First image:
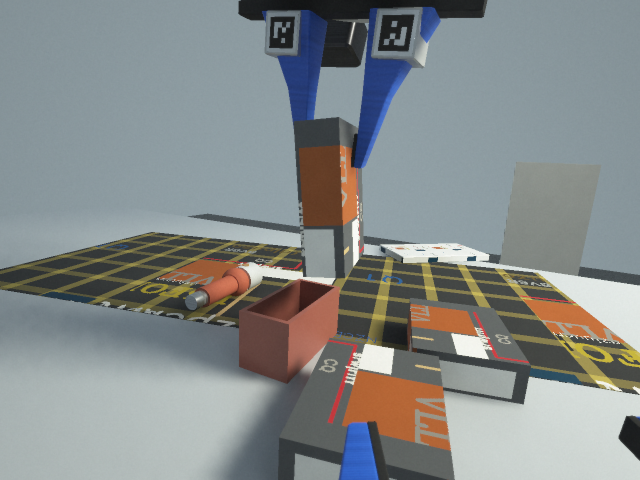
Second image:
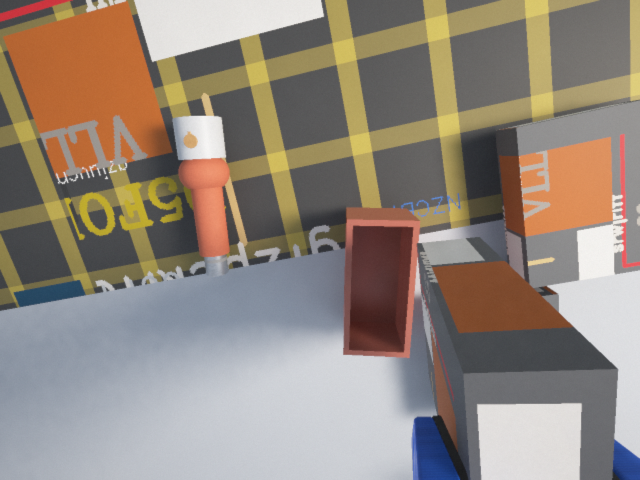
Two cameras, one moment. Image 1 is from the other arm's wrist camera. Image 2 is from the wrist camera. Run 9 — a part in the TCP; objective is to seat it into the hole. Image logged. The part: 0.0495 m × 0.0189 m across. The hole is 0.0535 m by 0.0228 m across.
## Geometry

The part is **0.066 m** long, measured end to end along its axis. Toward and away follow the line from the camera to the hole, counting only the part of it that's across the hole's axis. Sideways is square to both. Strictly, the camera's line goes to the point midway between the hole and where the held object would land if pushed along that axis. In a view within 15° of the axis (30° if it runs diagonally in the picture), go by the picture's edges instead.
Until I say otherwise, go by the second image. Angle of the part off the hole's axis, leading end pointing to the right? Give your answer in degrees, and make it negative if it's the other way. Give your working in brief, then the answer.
Leading end at [452, 311]
50 mm back along its center line: [503, 431]
If it were straight, that would be at [531, 428]
The difference has a component of 26.9 px to the left
At about 5.4 px/mm, that's 26.9 / 5.4 = 5.0 mm
Its back end leans asin(5.0 / 50) = 6° that way, so its leading end points to the right
Final answer: +6
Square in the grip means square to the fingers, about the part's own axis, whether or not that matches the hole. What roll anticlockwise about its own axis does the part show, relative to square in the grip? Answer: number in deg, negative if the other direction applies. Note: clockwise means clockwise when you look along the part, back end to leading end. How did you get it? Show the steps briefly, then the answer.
Across its leading end, its midline runs from [423, 313] to [483, 309]
Square in the fingers, that would run from [423, 309] to [482, 313]
So it's rolled about 9° anticlockwise
Final answer: +9
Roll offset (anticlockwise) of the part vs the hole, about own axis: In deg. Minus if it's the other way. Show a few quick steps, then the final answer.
Across its leading end, its midline runs from [423, 313] to [483, 309]
Matched to the hole, that would run from [423, 309] to [482, 313]
So it's rolled about 9° anticlockwise
Final answer: +9
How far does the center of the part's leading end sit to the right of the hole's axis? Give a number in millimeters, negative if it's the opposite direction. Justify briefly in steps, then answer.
Leading end at [452, 311], hole at [379, 291]
Gap along the axis ≈ 21.9 mm
Pushed straight in, it lands at [435, 286]
Its miss has a component of 53.1 px to the right
Scale that way ≈ 2.56 px/mm
Offset = 53.1 / 2.56 = 20.7 mm
Final answer: +20.7
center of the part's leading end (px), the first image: [337, 263]
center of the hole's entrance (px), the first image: [294, 297]
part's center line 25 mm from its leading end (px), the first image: [335, 213]
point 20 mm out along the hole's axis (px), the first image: [296, 261]
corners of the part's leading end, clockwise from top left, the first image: [302, 276], [331, 251], [364, 252], [344, 278]
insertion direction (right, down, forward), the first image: [-0.05, 0.98, 0.21]
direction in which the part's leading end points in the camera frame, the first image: [0.05, 0.98, 0.19]
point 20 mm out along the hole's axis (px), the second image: [385, 314]
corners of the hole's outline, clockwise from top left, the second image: [352, 225], [413, 226], [404, 352], [348, 350]
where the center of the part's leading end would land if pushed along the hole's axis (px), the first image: [334, 304]
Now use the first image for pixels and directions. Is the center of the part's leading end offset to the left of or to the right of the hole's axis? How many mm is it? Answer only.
20.8 mm right
